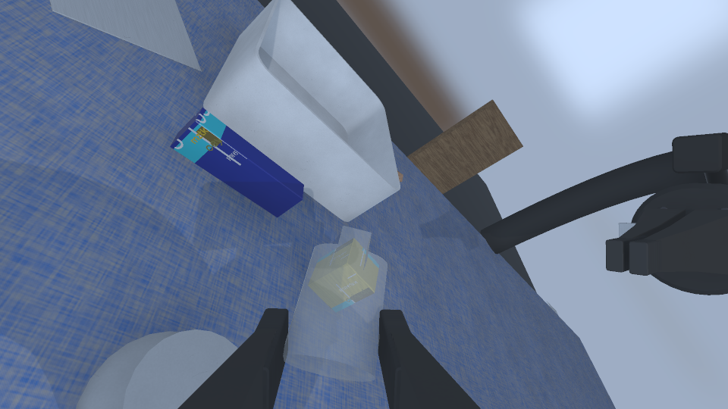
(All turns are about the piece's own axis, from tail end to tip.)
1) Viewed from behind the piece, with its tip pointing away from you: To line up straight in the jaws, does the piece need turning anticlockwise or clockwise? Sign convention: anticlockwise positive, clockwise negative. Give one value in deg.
8
